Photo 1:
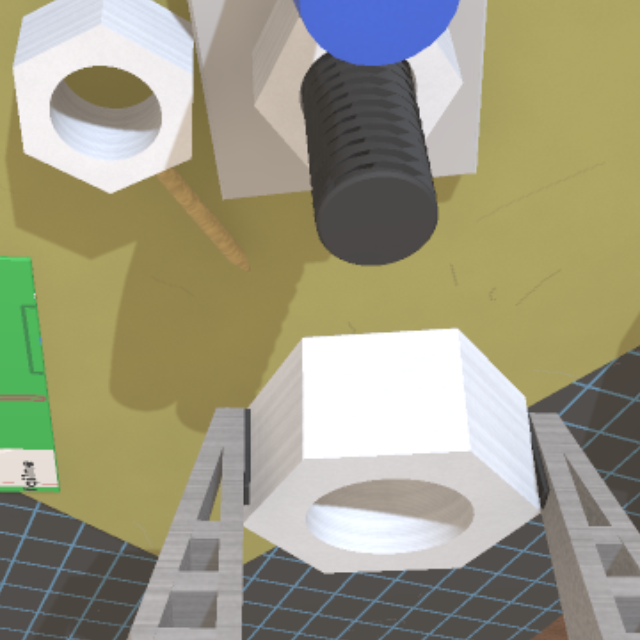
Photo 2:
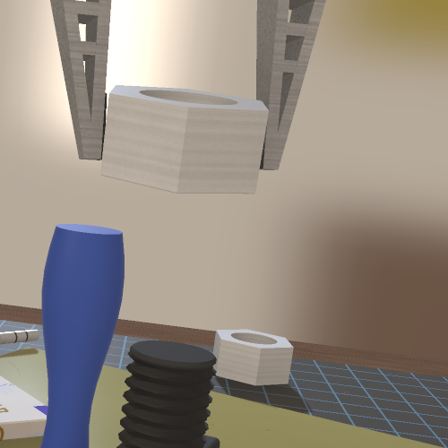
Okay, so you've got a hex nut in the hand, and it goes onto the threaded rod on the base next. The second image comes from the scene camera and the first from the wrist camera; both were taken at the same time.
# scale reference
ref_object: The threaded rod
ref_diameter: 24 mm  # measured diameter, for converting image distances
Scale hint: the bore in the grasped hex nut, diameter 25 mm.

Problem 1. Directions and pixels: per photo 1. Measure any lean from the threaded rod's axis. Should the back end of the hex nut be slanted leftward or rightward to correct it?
It should be slanted rightward.

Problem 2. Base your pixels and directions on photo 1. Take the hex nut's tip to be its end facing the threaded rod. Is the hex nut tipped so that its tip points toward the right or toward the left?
Its tip points toward the right.

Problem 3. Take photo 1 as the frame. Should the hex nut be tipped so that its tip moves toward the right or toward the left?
Its tip should move toward the left.

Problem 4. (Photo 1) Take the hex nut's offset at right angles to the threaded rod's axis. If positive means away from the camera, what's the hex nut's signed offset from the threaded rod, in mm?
-3 mm

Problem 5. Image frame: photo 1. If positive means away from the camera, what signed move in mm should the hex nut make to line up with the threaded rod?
+3 mm

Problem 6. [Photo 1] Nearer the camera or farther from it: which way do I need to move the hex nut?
Farther from it.

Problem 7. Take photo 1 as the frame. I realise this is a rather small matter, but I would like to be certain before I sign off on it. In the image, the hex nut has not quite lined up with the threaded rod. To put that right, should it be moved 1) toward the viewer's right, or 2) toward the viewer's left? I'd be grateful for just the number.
1

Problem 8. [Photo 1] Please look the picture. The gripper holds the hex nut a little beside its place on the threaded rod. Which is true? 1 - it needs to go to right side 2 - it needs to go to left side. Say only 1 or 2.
1

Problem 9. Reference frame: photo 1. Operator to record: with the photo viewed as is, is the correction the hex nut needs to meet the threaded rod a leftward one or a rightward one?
Rightward

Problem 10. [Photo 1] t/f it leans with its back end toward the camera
false

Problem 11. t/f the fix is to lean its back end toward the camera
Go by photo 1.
true
